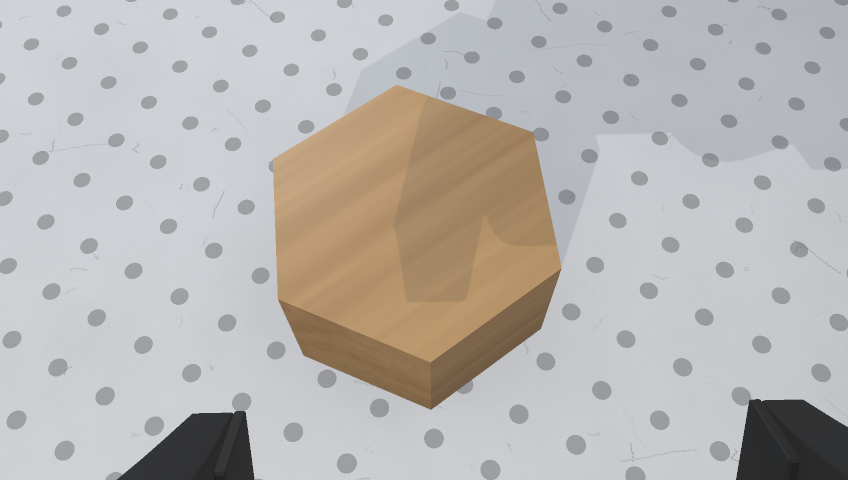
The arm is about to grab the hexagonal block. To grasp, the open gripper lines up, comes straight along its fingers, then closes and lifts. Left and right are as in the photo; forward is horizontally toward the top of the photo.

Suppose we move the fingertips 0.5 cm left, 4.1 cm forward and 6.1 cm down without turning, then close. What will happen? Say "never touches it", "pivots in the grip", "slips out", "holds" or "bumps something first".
slips out

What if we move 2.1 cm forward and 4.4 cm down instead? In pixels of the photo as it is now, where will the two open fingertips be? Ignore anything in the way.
[304, 398] and [651, 390]

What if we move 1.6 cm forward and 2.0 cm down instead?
[284, 390] and [688, 380]

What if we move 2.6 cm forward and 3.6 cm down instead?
[300, 363] and [657, 354]

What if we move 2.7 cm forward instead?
[267, 290] and [710, 280]

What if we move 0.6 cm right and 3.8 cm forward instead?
[306, 234] and [735, 224]
